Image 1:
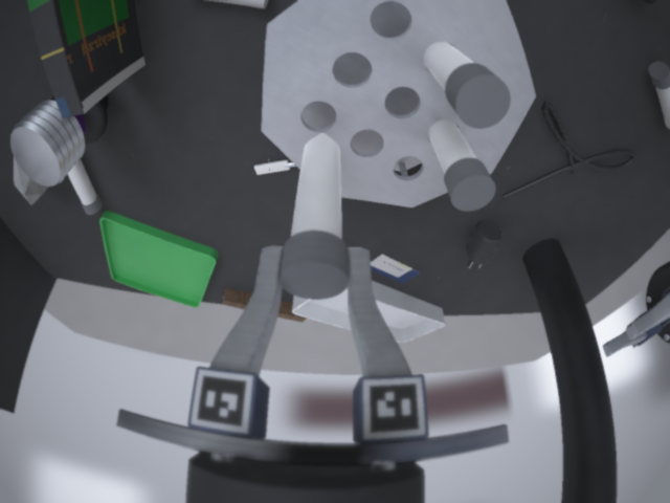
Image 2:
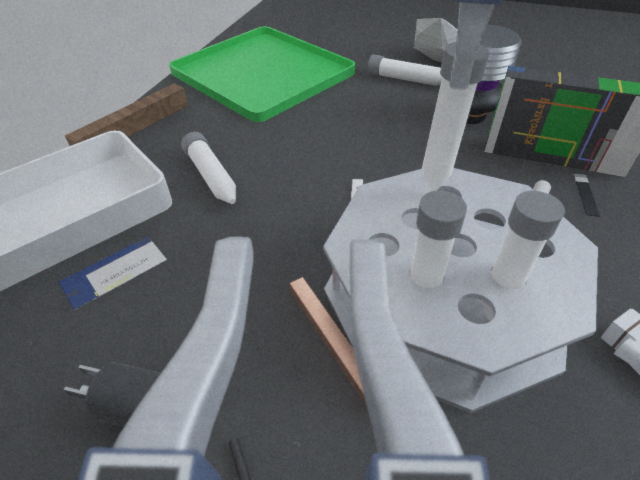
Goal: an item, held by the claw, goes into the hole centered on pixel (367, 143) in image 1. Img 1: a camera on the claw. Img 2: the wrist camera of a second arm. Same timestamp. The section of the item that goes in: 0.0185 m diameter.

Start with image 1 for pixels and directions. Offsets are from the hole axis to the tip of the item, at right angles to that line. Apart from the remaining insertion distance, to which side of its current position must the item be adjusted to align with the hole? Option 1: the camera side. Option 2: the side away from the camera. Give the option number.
2
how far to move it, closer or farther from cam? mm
farther, 8.4 mm
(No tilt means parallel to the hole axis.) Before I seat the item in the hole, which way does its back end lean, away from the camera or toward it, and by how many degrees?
Toward the camera, by 2 degrees.
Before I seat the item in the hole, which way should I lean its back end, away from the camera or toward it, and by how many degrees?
Away from the camera, by 2 degrees.
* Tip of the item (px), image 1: (322, 136)
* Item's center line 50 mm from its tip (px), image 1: (319, 194)
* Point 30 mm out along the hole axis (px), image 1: (372, 176)
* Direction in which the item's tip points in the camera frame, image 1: [0.02, -0.77, 0.64]
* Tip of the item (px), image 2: (431, 190)
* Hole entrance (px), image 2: (416, 218)
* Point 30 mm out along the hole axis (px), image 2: (423, 181)
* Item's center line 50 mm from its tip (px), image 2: (448, 124)
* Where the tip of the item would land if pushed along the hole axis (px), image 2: (430, 194)
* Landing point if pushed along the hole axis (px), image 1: (323, 133)
